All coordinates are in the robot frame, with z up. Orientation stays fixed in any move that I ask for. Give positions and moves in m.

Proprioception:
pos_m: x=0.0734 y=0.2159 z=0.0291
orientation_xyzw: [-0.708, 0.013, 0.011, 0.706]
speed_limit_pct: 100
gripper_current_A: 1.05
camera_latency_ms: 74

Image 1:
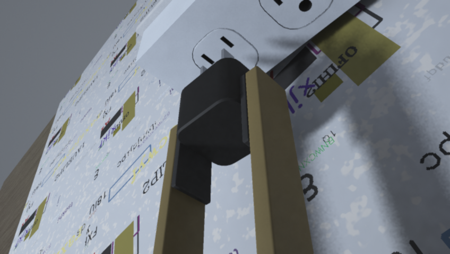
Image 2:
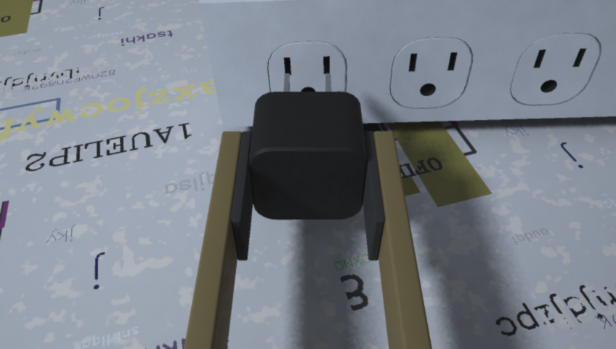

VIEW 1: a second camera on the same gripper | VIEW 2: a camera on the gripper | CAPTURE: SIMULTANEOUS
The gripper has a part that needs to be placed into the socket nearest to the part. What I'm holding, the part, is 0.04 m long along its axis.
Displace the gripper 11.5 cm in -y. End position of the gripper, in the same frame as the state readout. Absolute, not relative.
x=0.0734 y=0.1009 z=0.0291
